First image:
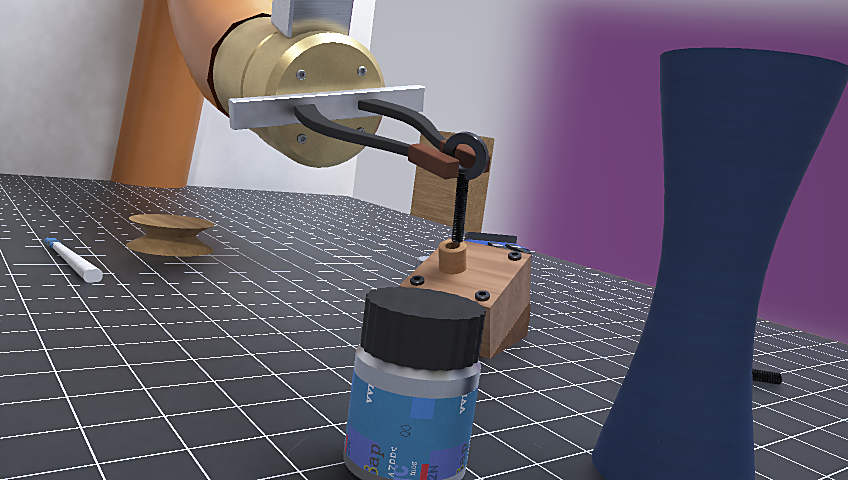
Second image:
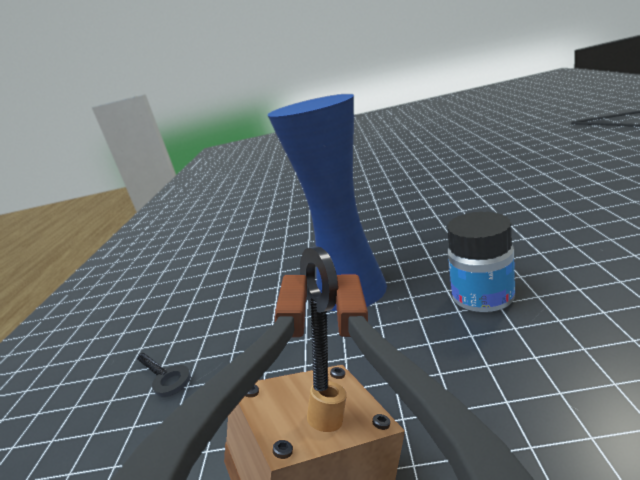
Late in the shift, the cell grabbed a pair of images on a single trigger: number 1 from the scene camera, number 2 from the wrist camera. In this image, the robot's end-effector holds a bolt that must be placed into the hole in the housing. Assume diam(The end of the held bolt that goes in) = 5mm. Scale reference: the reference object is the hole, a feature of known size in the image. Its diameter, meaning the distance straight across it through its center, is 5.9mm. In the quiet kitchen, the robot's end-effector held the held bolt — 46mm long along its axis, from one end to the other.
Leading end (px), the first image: (457, 240)
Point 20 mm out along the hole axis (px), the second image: (336, 333)
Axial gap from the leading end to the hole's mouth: 1.1 mm
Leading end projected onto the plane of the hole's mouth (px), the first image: (457, 243)
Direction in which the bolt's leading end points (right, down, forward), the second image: [0.02, 0.96, 0.27]
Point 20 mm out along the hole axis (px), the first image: (451, 200)
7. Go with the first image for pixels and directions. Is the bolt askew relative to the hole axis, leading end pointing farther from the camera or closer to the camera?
Closer
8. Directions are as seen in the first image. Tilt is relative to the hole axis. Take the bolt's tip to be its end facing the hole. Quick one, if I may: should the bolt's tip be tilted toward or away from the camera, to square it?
Away
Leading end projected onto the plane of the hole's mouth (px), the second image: (320, 390)
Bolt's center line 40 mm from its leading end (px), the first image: (466, 146)
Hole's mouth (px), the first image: (452, 245)
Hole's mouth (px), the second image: (328, 391)
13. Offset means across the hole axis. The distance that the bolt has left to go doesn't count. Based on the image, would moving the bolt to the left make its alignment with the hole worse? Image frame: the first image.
No
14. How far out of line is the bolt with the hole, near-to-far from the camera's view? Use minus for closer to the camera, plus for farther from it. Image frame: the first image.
+1.6 mm
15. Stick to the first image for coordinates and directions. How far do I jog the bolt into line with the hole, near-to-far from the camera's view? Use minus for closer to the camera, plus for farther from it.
-1.6 mm
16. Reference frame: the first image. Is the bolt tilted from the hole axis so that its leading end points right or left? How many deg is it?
Left, 6 deg
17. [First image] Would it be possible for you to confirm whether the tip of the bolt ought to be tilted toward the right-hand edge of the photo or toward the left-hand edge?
It ought to be tilted toward the right-hand edge.
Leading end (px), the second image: (320, 387)
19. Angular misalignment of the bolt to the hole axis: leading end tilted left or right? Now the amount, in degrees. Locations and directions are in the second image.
Right, 8 deg
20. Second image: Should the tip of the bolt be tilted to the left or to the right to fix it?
The tip should be tilted to the left.
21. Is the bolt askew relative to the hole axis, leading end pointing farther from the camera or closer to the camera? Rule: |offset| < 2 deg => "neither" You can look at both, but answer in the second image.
neither
